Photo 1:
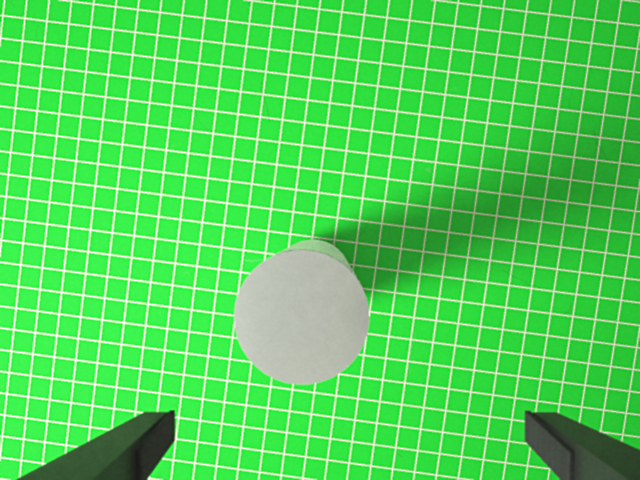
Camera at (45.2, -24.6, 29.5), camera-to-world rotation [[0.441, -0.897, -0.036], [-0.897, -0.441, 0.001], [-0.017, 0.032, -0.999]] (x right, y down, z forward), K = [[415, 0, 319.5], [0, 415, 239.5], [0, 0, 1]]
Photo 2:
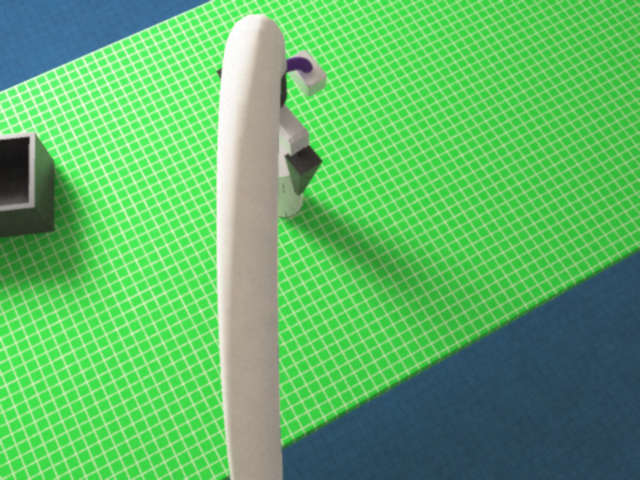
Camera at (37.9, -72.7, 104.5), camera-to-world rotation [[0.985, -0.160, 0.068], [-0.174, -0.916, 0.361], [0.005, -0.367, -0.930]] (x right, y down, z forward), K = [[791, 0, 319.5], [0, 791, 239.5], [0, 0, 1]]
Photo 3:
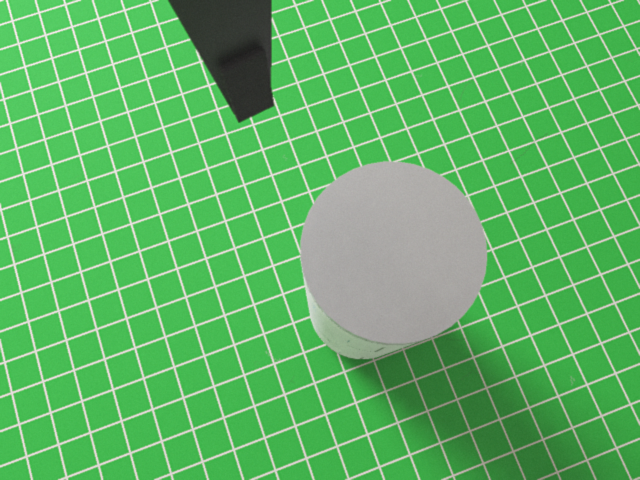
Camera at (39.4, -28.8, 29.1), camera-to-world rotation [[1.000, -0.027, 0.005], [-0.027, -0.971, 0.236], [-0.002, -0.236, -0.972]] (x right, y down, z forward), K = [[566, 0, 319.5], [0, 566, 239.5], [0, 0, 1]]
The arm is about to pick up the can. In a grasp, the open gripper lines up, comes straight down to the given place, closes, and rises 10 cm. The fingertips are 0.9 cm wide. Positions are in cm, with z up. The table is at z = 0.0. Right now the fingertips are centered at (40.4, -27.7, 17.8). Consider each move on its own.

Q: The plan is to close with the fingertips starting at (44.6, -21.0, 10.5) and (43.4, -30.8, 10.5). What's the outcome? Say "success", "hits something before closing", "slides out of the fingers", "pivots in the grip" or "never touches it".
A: slides out of the fingers

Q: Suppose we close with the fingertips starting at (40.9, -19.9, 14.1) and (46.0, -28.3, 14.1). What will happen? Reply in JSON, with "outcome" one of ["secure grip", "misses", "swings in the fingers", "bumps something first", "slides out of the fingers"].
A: {"outcome": "misses"}

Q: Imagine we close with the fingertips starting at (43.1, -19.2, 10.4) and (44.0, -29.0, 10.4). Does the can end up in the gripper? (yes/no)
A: no
